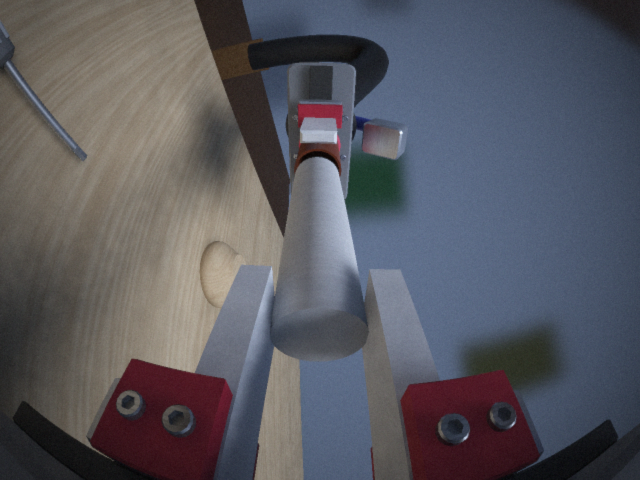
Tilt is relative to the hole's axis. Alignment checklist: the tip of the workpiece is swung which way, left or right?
left
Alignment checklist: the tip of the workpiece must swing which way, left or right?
right
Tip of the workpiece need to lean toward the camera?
Yes
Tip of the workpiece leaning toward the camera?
No
